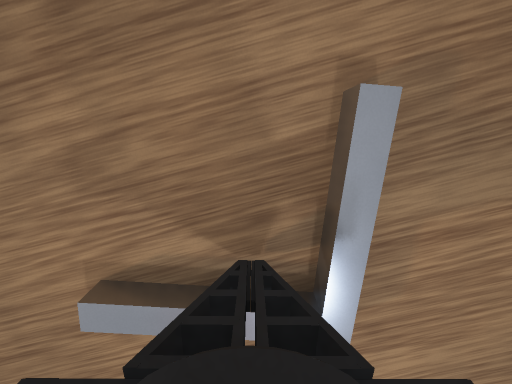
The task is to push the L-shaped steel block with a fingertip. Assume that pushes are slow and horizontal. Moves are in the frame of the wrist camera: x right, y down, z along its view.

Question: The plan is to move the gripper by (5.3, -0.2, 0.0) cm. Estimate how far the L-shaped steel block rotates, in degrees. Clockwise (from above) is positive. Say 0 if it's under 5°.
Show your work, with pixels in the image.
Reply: The push goes from (251, 265) to (359, 261).
In the image, it goes mostly right.
The center of mass is at (274, 268).
The push's line passes through the center of mass.
Pushing right, through the center of mass, slides it with almost no turn.
Answer: 0
